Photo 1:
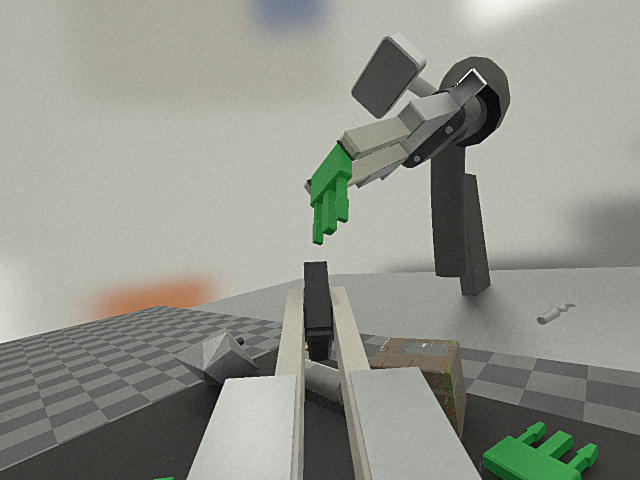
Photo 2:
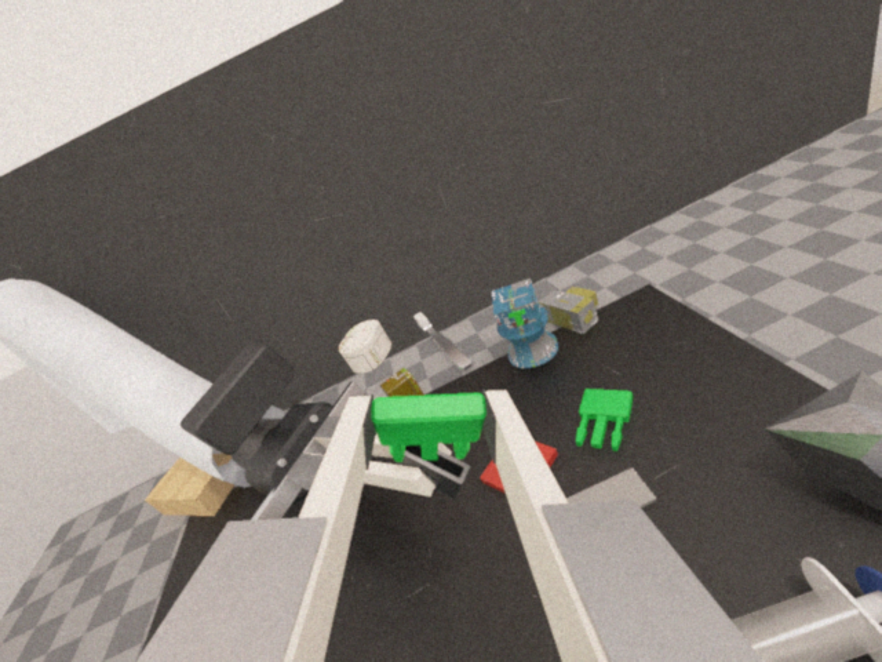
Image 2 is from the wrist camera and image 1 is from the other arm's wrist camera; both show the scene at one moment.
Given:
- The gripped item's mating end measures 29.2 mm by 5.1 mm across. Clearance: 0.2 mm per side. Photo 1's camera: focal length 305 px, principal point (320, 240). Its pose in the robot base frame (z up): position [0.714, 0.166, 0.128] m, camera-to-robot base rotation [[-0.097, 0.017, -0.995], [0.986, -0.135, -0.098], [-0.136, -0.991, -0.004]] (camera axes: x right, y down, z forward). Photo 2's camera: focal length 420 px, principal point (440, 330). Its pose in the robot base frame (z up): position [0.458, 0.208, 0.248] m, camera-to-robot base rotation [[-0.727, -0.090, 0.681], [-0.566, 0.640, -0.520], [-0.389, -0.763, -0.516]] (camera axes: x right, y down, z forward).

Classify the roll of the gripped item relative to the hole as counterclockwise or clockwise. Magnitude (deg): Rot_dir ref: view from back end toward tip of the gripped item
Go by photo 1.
Counterclockwise, 29°
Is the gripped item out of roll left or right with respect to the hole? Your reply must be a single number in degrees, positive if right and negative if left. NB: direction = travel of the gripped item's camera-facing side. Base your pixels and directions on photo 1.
+29
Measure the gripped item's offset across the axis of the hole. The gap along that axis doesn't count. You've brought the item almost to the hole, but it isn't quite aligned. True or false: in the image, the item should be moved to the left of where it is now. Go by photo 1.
True
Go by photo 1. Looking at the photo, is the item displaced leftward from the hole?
No
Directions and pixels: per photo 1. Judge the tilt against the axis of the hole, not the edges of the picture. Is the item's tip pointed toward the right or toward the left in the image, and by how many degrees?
Toward the left, 5°
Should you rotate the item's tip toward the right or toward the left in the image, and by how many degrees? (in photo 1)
Toward the right, 5°
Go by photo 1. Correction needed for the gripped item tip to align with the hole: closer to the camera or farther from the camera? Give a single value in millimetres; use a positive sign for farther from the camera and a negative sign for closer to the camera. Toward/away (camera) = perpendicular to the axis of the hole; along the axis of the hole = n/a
-1.2
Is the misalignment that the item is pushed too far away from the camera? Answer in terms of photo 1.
Yes
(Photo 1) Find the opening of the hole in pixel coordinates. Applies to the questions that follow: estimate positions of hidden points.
(315, 280)
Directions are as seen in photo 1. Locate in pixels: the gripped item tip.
(329, 232)
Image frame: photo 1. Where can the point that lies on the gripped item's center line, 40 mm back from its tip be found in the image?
(330, 171)
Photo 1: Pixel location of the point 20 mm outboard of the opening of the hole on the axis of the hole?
(313, 242)
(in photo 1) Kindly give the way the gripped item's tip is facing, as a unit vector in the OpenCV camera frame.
[-0.03, 0.85, -0.53]
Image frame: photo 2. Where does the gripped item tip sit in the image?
(429, 453)
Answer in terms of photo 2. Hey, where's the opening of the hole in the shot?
(432, 457)
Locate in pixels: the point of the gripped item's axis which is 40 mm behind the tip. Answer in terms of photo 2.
(429, 416)
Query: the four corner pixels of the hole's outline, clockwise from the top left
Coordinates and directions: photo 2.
(405, 437), (464, 467), (459, 478), (399, 448)
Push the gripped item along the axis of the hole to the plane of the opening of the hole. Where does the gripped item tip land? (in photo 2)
(425, 474)
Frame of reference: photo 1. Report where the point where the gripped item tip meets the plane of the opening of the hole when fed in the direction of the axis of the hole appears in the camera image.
(333, 280)
